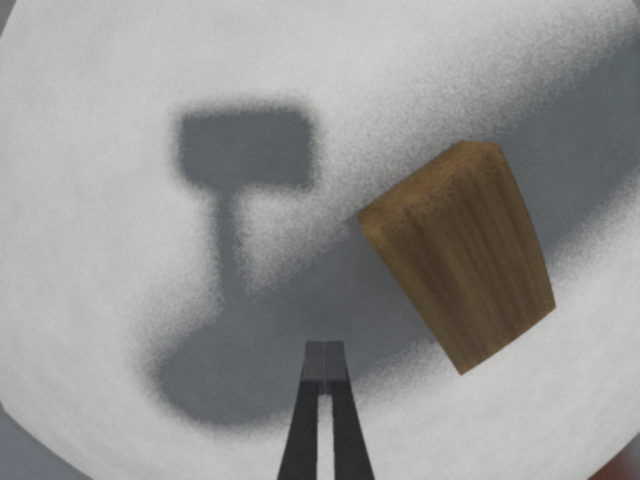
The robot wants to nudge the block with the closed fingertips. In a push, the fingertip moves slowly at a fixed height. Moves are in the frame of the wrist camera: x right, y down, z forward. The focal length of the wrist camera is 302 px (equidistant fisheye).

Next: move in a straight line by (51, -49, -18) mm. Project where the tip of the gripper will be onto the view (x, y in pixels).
(450, 242)

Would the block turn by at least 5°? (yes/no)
yes

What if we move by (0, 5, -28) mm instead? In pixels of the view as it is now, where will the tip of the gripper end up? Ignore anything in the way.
(325, 385)

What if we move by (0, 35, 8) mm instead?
(324, 403)

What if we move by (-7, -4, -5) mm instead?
(308, 345)
